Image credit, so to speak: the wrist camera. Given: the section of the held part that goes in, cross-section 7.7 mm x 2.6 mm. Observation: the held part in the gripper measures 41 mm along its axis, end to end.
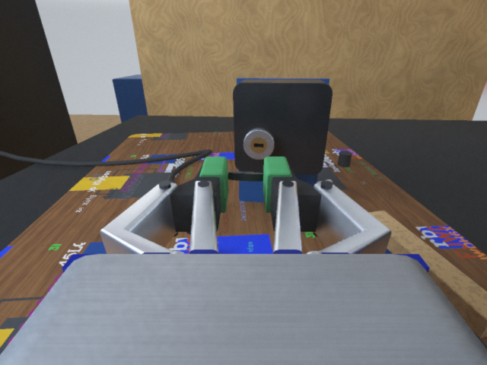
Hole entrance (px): [258, 145]
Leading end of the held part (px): [252, 173]
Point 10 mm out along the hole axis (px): [257, 149]
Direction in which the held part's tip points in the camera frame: [0.12, -0.08, 0.99]
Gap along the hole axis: 53.8 mm
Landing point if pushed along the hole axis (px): [258, 146]
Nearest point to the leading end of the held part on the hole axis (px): [252, 172]
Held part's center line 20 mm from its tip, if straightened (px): [248, 187]
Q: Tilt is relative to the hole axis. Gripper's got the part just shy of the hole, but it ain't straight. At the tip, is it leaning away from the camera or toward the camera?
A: Away
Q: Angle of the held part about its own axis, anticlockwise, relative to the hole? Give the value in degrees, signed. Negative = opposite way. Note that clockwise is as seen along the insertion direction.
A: -1
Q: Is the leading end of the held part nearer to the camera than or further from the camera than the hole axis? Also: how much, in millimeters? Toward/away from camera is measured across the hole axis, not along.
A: 0.9 mm further
